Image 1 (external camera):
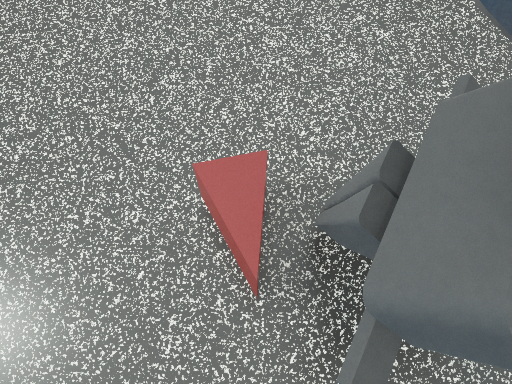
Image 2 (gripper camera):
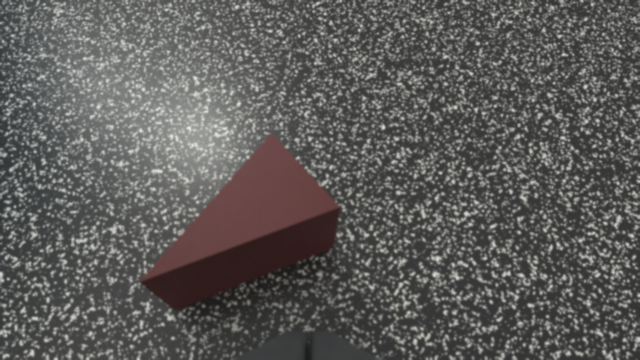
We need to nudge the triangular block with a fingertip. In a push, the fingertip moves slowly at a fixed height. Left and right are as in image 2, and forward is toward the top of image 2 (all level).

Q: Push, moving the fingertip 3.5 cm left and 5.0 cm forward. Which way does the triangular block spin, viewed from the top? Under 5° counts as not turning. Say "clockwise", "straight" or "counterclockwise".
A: clockwise
